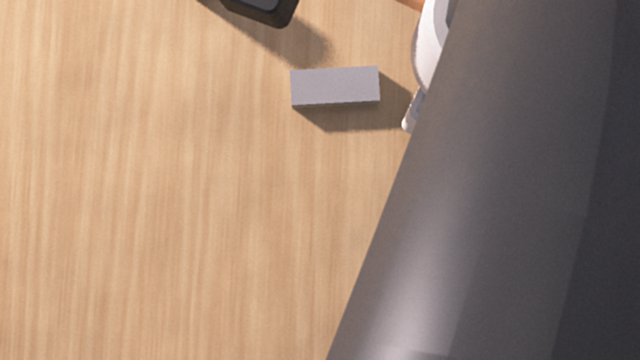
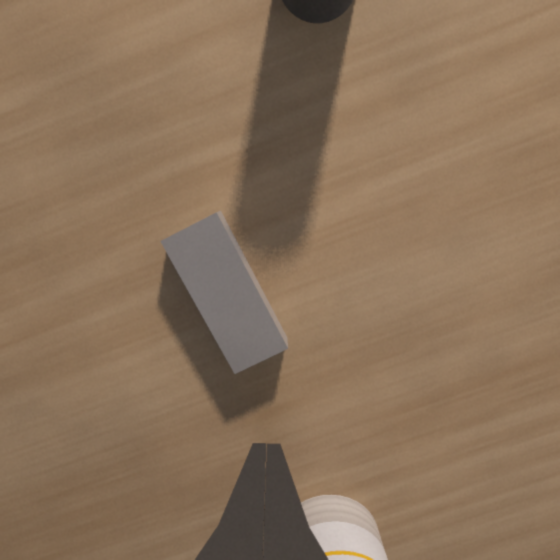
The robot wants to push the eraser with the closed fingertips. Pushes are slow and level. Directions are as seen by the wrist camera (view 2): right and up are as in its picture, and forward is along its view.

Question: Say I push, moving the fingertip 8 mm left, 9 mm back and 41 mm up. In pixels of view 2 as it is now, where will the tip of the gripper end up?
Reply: (243, 349)

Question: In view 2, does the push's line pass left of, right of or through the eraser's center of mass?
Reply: Through it

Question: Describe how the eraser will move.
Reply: It slides along with almost no turn.

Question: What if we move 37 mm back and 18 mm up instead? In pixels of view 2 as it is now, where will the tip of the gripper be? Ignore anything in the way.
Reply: (262, 443)

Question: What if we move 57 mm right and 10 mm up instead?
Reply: (411, 425)
